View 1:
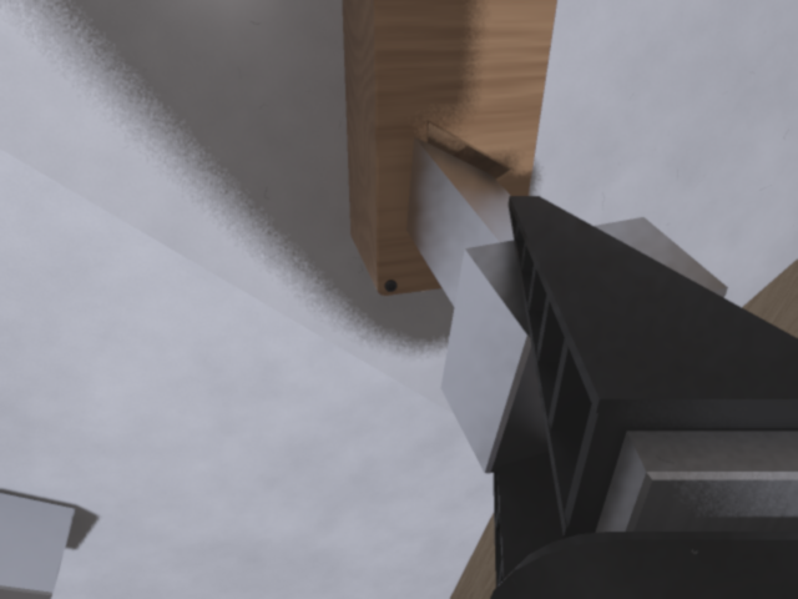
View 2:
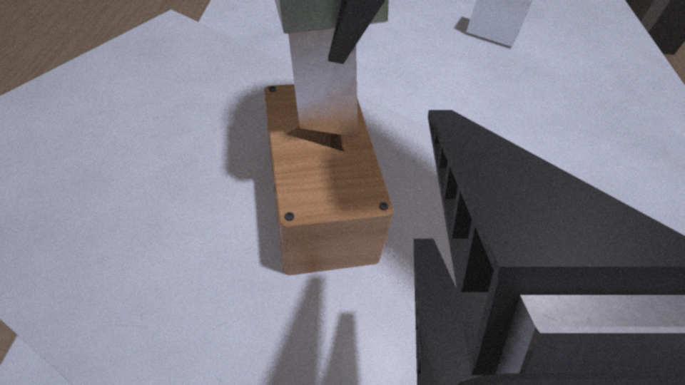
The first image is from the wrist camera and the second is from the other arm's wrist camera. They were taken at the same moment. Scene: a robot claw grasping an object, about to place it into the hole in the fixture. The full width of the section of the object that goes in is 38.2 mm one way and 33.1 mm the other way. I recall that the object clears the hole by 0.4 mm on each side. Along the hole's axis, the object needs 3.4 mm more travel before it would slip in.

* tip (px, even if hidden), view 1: (436, 180)
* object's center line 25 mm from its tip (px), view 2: (332, 89)
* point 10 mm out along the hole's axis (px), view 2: (321, 118)
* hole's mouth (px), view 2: (320, 130)
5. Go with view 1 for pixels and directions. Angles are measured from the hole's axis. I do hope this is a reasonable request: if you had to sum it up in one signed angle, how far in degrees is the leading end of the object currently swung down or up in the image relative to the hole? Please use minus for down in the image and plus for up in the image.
+10.6°
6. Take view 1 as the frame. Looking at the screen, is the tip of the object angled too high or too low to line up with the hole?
Too high
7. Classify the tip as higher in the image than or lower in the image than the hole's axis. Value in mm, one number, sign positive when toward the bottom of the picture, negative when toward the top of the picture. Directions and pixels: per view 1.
+0.2
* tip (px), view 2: (334, 124)
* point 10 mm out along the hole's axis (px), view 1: (465, 184)
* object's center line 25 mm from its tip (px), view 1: (465, 217)
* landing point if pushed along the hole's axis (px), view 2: (333, 128)
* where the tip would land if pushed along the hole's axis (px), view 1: (433, 177)
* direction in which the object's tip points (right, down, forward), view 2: [0.04, 0.75, 0.66]
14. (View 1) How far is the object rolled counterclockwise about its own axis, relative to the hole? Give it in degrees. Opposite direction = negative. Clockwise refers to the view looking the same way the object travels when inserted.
+0.8
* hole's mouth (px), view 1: (455, 175)
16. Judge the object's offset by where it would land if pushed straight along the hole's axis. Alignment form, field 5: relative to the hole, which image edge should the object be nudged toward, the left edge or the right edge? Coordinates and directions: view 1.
Right edge
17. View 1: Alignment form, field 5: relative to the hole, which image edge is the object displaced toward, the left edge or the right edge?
Left edge
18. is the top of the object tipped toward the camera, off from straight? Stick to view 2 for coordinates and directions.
no
